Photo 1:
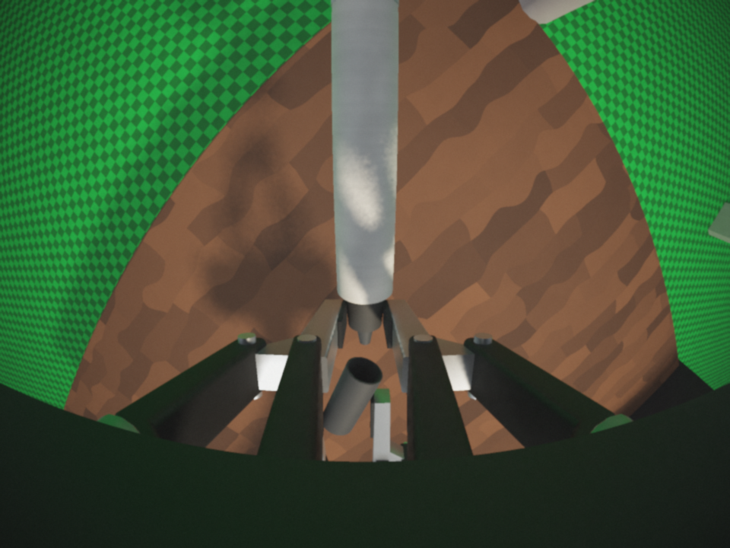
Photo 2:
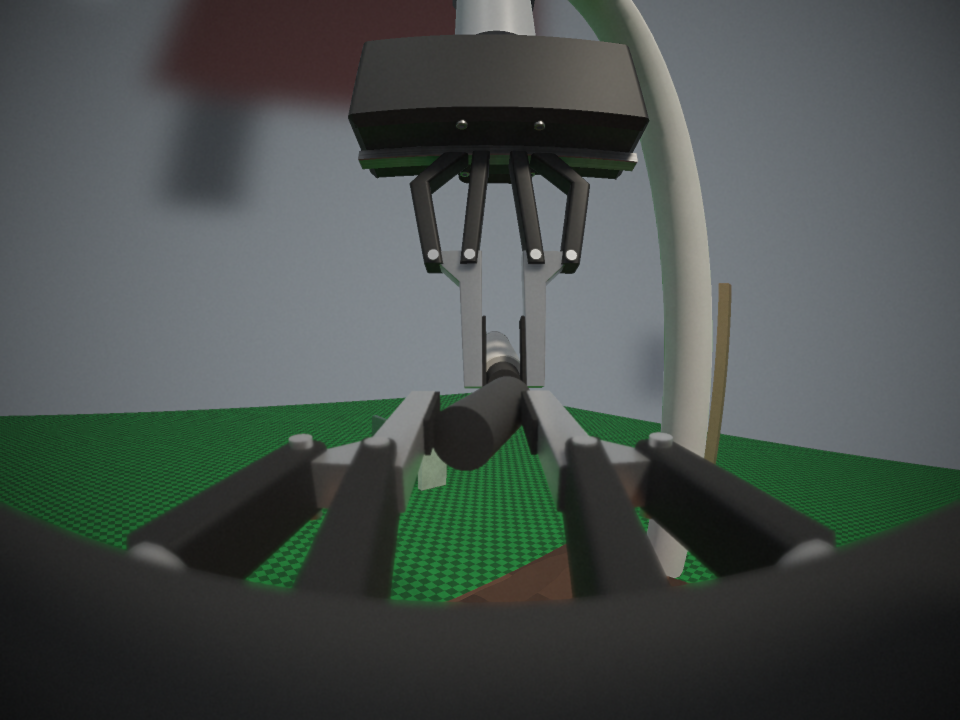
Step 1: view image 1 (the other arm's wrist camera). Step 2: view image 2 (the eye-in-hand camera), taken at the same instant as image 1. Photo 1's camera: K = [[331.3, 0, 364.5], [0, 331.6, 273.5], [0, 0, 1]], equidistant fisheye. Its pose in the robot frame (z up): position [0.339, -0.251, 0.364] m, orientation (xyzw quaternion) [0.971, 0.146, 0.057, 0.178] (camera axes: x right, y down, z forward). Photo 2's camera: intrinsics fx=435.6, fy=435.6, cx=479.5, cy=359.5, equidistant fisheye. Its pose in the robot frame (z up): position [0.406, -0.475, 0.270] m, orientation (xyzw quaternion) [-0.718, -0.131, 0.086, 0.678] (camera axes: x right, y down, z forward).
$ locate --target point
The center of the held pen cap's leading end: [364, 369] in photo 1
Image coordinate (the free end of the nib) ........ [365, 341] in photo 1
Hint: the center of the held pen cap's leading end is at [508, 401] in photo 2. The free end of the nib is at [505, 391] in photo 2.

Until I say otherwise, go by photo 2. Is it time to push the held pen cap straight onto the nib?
Not yet. Swing the held pen cap's rear end 21 deg to the right, pivoting on its leading end. Then slide it straight on.
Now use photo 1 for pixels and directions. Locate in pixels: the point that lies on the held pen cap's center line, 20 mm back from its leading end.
[350, 398]
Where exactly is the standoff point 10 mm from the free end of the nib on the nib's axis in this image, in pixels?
[365, 359]
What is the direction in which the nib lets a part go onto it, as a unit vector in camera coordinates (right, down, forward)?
[0.00, -0.89, -0.45]
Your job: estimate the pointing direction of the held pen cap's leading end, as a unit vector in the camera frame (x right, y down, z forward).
[0.35, -0.84, -0.42]
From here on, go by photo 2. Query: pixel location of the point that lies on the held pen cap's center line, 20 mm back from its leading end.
[488, 417]
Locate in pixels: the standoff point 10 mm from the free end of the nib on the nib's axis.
[507, 398]
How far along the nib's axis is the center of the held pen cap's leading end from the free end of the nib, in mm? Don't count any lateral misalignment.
16 mm
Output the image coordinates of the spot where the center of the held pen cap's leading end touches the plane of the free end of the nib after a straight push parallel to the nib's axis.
[505, 390]
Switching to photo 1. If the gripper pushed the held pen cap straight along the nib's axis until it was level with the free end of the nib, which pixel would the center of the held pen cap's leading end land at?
[364, 342]
